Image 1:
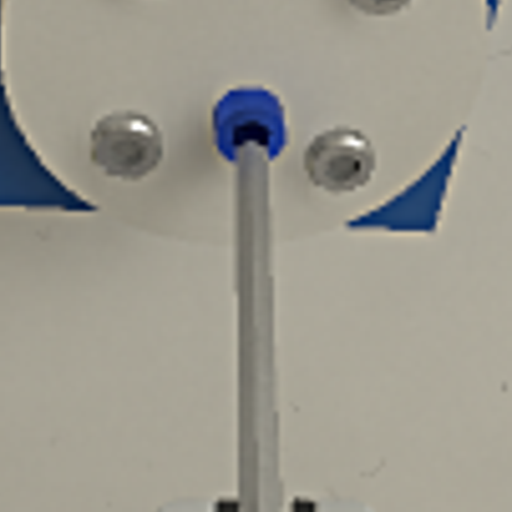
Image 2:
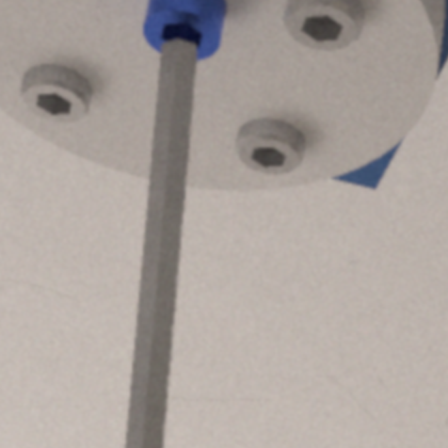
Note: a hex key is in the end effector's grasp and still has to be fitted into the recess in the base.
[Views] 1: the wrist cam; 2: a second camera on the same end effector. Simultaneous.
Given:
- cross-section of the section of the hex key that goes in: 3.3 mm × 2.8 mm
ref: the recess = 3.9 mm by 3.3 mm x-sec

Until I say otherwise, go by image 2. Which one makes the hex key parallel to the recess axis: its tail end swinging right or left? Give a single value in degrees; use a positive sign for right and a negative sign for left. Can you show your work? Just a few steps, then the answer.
Tip at (179, 47)
30 mm back along its center line: (148, 398)
If it were straight, that would be at (116, 377)
The difference has a component of 36.2 px right
At about 13.07 px/mm, that's 36.2 / 13.07 = 2.8 mm
Its tail end leans asin(2.8 / 30) = 5° that way, so its tip points left
Answer: -5
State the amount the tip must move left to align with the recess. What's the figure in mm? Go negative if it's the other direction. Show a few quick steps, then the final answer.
Tip at (179, 47), recess at (181, 36)
Gap along the axis ≈ 1.7 mm
Pushed straight in, it lands at (183, 30)
Its miss has a component of 0.2 px right
Scale that way ≈ 12.21 px/mm
Offset = 0.2 / 12.21 = 0.0 mm
Answer: 0.0
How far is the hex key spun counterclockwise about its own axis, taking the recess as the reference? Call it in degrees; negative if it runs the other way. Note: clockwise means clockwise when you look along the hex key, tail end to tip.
12
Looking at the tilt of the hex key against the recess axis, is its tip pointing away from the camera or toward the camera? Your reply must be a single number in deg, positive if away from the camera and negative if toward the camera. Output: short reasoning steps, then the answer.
If it were straight, the hex key would be seen about 54° from end-on
It's seen about 61° from end-on
Its tail end leans 61 - 54 = 7° away from the camera, so its tip points toward the camera
Answer: -7
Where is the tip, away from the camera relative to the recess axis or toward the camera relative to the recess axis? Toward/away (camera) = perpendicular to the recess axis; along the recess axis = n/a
toward
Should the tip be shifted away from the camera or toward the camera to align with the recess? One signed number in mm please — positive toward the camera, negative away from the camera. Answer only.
-0.8
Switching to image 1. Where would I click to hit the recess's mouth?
(251, 137)
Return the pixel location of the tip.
(252, 154)
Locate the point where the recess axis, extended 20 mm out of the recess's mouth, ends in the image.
(273, 280)
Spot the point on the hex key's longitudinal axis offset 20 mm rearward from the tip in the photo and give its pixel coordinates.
(254, 277)
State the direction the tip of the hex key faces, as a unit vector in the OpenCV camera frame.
[-0.07, -0.63, 0.77]
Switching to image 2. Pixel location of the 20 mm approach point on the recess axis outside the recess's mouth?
(141, 247)
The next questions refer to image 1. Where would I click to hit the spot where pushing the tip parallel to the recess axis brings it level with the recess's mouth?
(250, 144)
